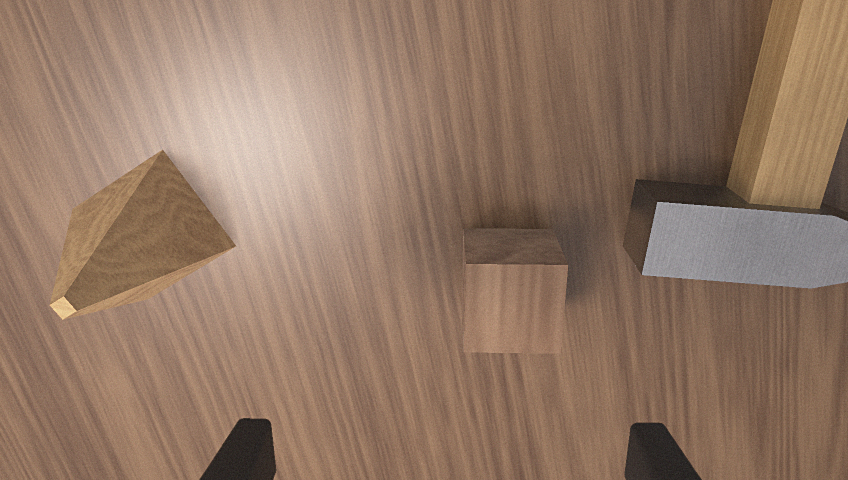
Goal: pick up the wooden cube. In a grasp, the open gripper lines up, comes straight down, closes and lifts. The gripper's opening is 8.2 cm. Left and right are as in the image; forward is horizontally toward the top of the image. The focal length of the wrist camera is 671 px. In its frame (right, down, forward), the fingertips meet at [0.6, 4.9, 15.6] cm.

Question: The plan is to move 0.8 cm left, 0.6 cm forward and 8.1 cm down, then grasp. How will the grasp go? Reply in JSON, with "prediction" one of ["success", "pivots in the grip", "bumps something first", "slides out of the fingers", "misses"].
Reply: {"prediction": "bumps something first"}
